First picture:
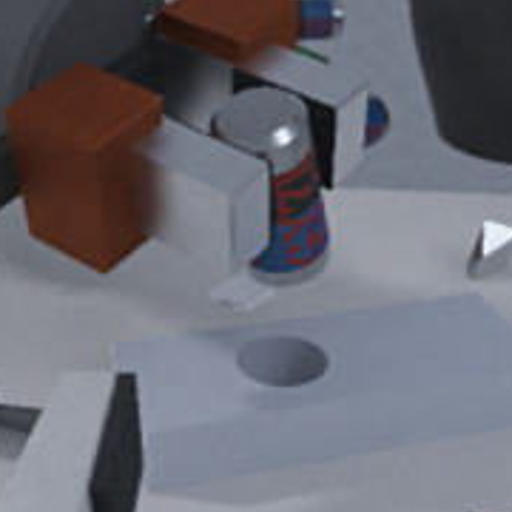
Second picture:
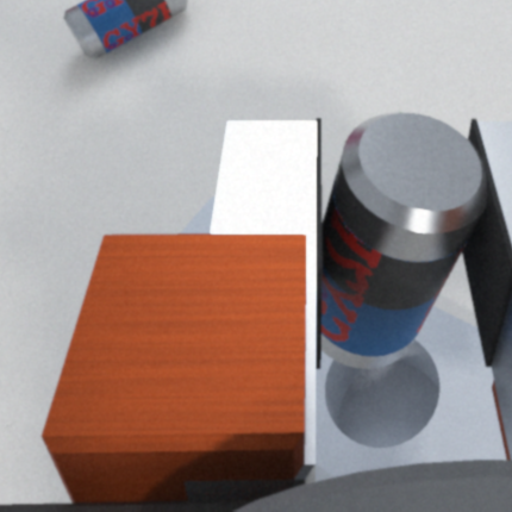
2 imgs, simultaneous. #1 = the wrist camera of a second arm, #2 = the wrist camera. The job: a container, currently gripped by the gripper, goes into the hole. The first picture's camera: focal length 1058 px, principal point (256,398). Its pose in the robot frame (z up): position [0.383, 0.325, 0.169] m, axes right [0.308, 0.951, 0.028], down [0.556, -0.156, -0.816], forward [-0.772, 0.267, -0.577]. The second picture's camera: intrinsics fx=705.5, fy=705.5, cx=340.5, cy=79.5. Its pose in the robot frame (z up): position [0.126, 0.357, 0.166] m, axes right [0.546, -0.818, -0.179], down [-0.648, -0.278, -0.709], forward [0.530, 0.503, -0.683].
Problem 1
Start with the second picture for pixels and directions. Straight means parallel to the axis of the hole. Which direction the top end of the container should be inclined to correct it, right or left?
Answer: It should be inclined to the left.

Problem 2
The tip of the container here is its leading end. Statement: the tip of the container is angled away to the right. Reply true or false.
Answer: false

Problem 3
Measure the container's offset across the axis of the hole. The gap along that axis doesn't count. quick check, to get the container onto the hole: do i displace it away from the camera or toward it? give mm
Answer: toward the camera, 1 mm

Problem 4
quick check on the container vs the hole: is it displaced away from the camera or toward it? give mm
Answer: away from the camera, 1 mm
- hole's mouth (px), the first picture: (282,360)
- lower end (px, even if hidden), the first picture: (289,260)
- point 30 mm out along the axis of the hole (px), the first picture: (287,257)
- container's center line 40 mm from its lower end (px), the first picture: (259,128)
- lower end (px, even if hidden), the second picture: (358,315)
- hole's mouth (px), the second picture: (381,385)
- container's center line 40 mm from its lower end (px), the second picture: (413,177)
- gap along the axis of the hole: 29 mm
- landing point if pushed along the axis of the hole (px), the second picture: (381,382)
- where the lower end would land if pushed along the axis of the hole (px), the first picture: (284,361)

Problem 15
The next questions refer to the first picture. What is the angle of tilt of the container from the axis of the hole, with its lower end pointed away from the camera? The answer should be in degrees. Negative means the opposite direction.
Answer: 17
